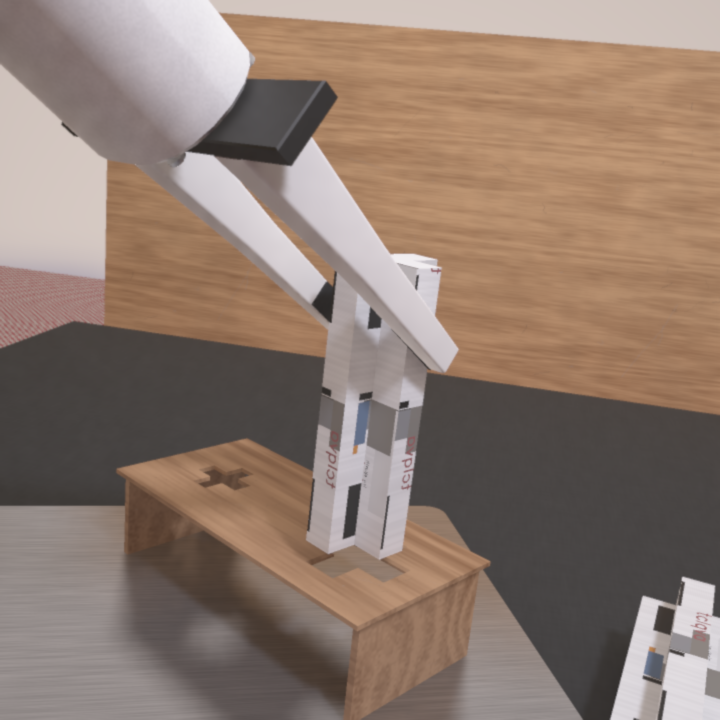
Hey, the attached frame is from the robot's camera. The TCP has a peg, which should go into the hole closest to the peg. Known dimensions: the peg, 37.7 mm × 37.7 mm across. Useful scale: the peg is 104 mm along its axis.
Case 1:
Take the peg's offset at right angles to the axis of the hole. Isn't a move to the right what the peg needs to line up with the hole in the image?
Yes
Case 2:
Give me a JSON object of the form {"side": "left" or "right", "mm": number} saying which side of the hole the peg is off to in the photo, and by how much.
{"side": "left", "mm": 2.1}
